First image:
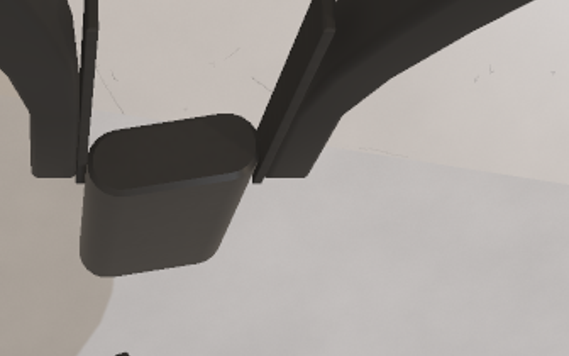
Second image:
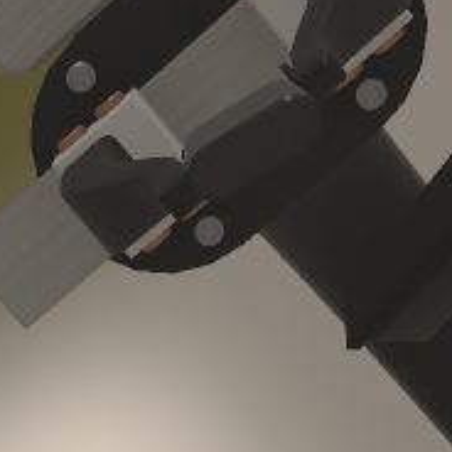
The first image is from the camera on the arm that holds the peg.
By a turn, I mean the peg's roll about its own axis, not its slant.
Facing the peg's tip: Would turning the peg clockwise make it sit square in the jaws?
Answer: no

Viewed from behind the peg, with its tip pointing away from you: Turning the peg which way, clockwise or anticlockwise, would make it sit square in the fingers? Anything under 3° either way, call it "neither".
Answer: clockwise

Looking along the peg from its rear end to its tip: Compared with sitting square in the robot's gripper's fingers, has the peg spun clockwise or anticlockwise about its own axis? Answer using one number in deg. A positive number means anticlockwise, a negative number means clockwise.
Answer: 9.2

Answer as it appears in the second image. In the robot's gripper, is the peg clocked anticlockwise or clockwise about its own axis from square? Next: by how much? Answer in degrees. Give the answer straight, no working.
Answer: clockwise, 9.2°
